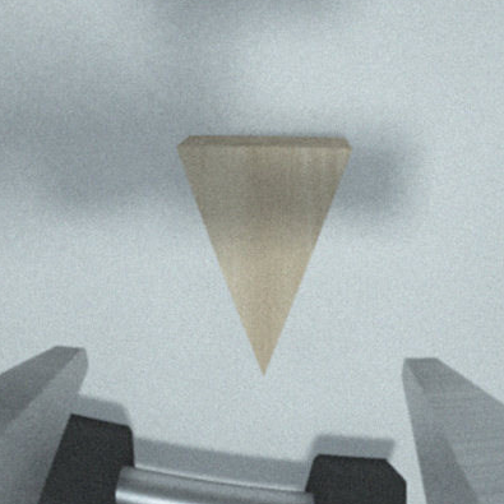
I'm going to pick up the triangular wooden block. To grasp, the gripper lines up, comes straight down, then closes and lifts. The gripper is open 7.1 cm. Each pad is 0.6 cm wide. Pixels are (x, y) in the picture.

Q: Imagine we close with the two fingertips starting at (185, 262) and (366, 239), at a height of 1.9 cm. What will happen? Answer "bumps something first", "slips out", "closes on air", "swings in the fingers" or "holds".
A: holds
